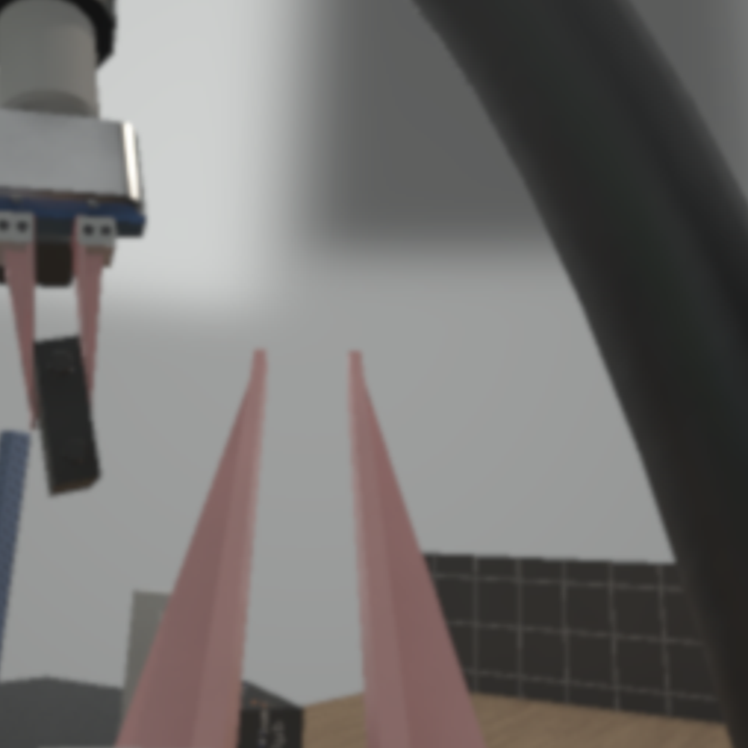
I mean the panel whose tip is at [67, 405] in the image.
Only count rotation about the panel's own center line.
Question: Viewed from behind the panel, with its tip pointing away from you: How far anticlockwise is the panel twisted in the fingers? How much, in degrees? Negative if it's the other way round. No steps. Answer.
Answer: -8
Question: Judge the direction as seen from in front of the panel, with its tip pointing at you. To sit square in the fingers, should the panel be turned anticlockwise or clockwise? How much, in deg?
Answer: 8 degrees clockwise
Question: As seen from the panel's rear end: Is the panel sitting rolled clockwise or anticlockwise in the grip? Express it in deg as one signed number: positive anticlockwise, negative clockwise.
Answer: -8
